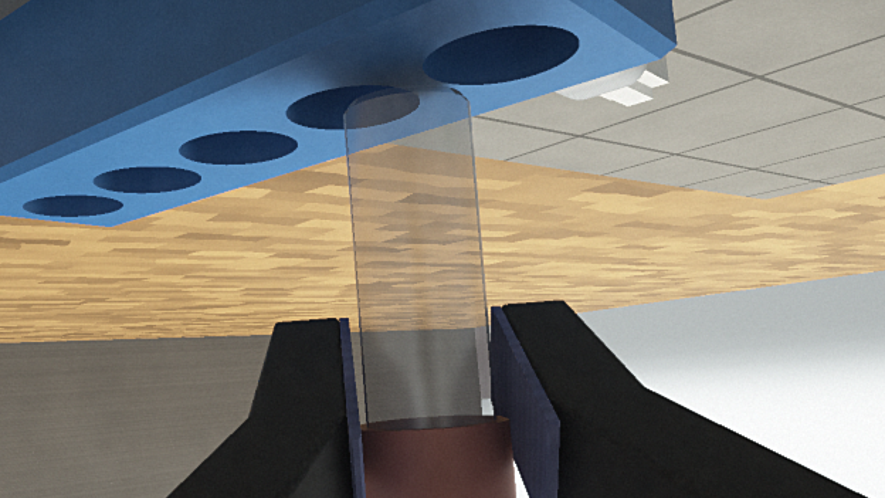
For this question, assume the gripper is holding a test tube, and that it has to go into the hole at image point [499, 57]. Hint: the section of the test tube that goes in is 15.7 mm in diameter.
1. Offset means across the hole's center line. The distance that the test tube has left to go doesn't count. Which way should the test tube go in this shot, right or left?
It should go right.
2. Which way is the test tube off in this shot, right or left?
It's off to the left.
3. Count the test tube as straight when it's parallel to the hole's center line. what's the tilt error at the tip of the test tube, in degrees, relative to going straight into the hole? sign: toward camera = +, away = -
+2°
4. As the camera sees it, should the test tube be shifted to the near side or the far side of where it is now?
the near side
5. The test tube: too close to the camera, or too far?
Too far
